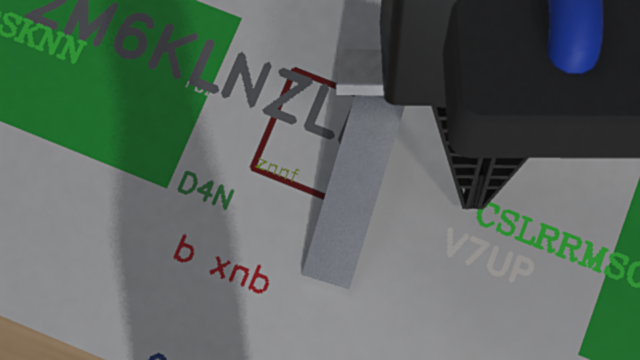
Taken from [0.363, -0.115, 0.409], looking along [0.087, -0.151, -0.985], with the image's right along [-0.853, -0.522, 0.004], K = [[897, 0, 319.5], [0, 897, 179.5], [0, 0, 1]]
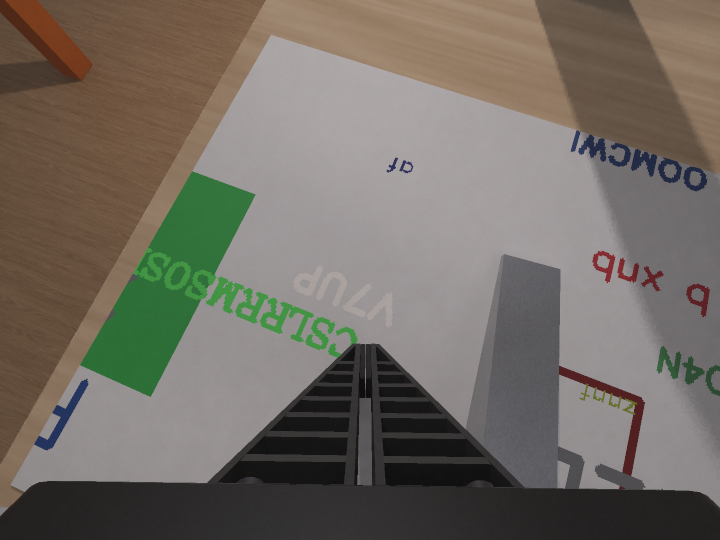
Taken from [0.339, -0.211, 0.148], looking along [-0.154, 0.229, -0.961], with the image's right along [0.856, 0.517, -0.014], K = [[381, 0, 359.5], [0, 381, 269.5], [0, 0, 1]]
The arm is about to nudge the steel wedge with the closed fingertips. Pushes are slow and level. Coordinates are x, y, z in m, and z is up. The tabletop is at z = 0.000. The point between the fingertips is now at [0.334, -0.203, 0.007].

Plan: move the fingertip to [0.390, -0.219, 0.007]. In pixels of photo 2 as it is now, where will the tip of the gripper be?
[486, 483]

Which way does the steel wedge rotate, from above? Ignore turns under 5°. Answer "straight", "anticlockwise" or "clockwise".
anticlockwise

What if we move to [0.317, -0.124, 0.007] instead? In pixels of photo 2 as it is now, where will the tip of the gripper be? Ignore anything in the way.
[427, 163]

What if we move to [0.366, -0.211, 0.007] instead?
[433, 422]

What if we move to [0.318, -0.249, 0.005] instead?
[258, 443]
